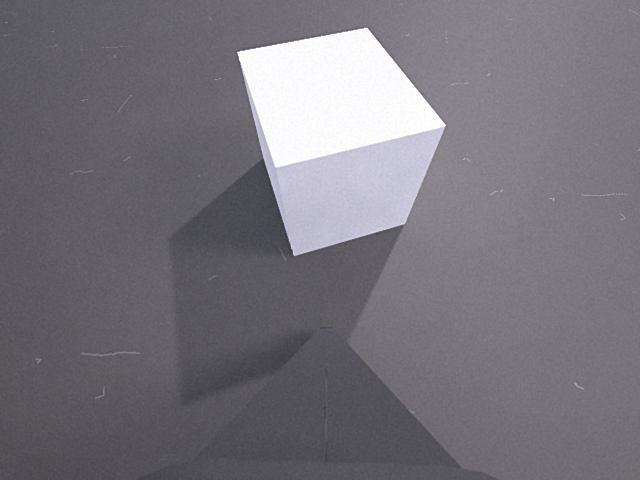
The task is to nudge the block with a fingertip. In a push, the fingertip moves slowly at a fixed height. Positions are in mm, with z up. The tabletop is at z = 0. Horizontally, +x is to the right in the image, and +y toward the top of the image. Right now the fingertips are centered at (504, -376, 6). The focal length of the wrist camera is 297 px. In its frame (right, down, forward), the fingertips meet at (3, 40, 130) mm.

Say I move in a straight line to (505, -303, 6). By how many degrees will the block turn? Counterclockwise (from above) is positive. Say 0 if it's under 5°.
0

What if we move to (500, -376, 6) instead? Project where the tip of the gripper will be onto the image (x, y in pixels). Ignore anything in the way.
(316, 331)

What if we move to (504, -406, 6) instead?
(327, 412)

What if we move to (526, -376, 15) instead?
(379, 326)
